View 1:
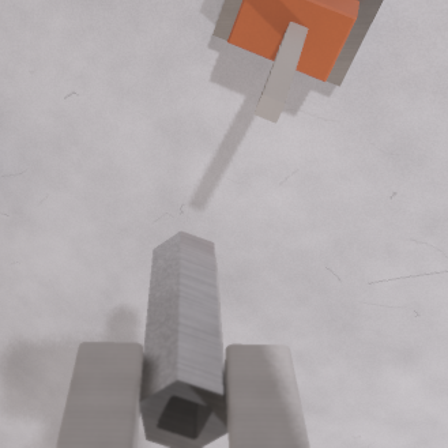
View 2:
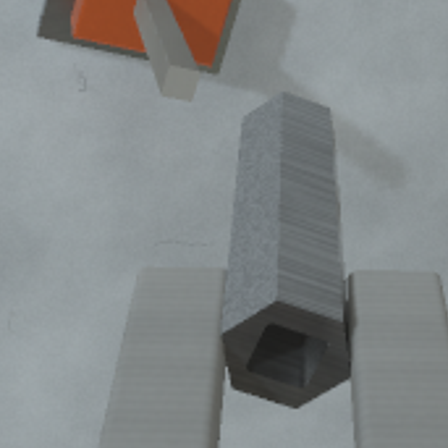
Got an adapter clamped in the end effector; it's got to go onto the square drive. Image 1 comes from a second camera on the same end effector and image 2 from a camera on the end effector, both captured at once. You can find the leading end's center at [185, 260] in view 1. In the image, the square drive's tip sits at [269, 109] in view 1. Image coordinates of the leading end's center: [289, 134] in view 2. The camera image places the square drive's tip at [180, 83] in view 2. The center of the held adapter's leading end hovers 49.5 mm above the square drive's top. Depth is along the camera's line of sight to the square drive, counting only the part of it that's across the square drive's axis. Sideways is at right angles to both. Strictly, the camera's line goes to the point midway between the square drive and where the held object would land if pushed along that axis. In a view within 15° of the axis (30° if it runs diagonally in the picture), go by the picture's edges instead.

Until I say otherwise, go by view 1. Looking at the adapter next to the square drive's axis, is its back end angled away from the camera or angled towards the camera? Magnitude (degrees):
towards, 12 deg

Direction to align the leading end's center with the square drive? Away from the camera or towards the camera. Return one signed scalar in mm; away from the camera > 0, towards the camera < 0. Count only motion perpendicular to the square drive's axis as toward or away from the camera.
-12.5

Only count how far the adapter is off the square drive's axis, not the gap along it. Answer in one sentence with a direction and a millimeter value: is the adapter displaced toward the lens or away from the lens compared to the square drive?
It is displaced 12.5 mm away from the lens.

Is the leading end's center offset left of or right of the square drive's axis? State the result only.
left

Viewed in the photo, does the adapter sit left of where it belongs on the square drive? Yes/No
Yes

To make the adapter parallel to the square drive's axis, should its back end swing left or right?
left

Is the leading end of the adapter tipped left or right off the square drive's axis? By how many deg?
left, 12 deg

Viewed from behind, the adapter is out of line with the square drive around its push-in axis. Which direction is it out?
Clockwise
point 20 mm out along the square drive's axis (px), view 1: [255, 148]
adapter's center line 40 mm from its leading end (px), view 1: [184, 410]
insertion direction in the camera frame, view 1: [0.27, -0.47, 0.84]
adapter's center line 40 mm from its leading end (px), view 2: [286, 345]
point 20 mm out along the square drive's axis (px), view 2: [197, 125]
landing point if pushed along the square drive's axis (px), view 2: [224, 27]
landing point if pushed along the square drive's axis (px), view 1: [234, 140]

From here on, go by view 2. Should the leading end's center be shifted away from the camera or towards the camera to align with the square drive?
away

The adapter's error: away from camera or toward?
Toward the camera.
